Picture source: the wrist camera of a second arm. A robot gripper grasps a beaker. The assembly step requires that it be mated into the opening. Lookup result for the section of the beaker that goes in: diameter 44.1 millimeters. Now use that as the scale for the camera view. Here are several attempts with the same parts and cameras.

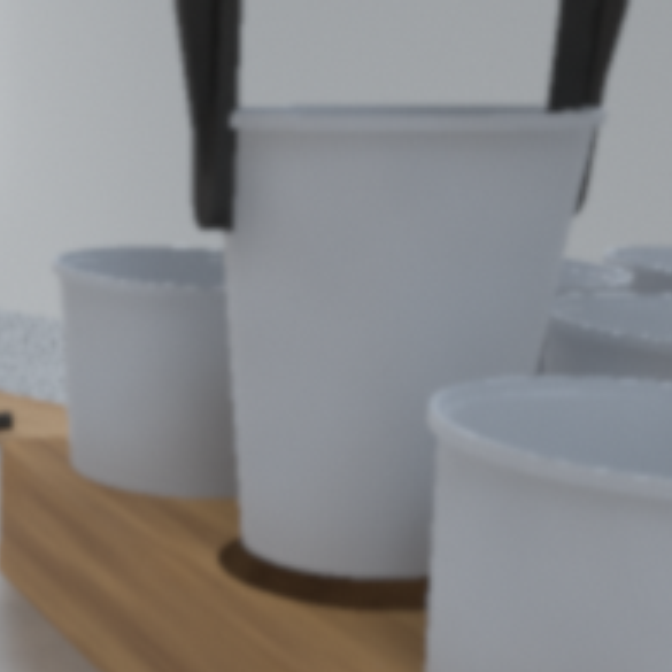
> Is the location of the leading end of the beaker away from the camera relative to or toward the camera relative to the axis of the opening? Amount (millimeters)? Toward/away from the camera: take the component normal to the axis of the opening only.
0.7 mm toward
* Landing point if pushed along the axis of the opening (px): (361, 569)

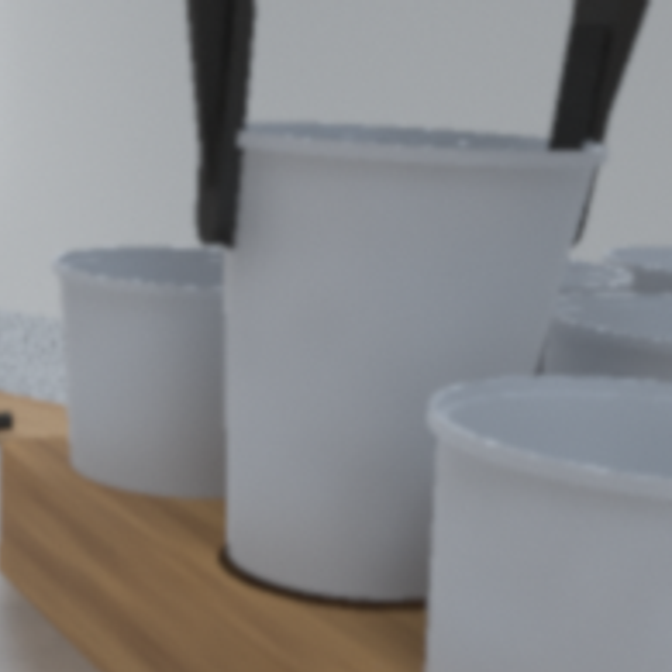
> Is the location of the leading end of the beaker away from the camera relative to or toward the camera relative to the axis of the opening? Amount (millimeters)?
0.0 mm
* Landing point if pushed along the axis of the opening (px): (348, 566)
